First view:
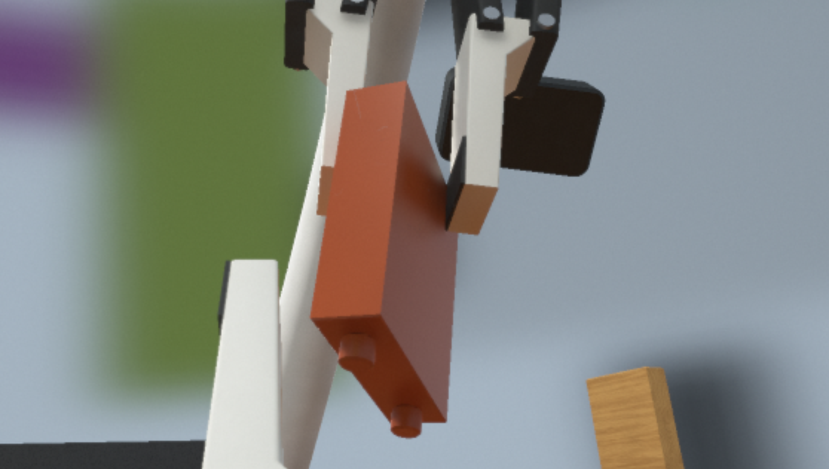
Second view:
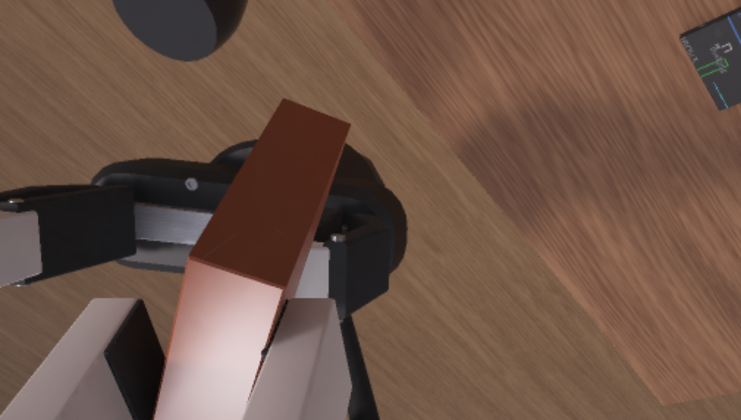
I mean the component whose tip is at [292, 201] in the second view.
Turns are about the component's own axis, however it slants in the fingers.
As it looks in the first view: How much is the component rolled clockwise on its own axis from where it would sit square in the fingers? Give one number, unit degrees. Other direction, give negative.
-24
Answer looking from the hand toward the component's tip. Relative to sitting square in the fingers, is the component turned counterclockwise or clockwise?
clockwise
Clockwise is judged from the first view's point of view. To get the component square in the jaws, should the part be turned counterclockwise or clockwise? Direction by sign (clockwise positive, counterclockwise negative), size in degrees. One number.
24
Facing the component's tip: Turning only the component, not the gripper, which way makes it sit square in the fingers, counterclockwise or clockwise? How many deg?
24 deg clockwise
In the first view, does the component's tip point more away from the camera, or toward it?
toward
